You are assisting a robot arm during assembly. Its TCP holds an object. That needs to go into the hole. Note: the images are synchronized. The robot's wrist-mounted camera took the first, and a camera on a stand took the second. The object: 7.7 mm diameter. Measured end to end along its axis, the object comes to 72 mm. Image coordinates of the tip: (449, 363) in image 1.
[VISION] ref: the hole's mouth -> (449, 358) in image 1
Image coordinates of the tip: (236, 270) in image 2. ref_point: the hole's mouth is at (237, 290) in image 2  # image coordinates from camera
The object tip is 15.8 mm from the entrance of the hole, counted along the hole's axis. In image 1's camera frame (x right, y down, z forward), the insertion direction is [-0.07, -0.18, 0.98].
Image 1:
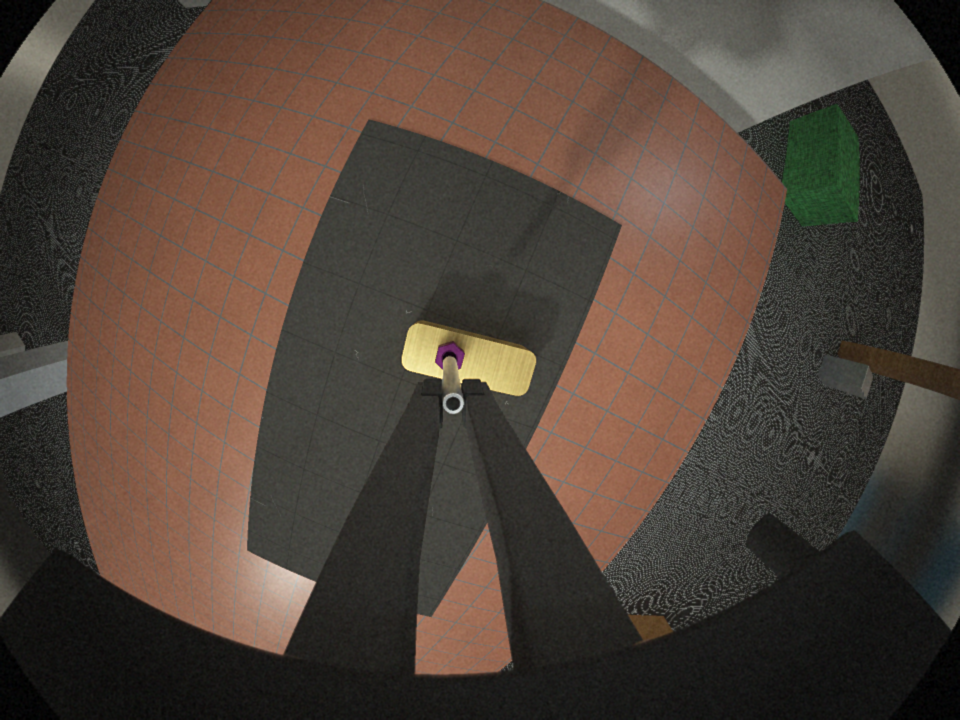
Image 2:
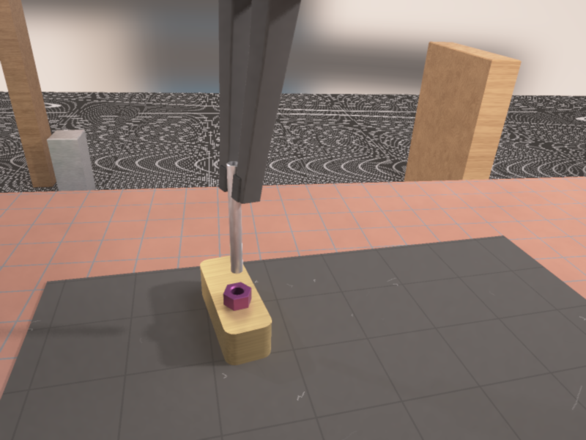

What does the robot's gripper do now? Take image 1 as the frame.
It's lined up and straight, so slide it straight in.
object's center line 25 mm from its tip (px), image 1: (450, 373)
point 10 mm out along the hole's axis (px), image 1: (449, 361)
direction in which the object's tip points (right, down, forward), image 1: [-0.09, -0.18, 0.98]
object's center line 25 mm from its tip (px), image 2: (235, 236)
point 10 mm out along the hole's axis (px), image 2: (237, 277)
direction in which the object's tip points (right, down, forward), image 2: [-0.04, 0.88, 0.47]
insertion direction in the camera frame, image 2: [-0.04, 0.88, 0.48]
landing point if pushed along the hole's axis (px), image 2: (237, 290)
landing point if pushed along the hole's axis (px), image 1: (449, 358)
